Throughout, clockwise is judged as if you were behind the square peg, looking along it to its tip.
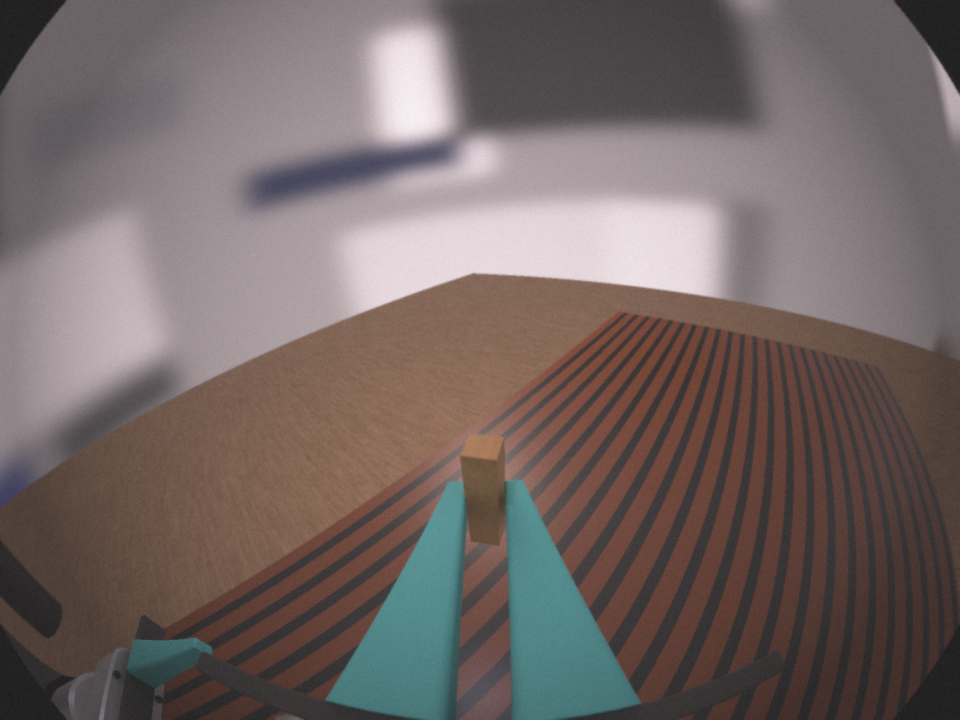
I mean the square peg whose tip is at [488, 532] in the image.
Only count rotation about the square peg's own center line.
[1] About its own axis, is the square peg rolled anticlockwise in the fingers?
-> No
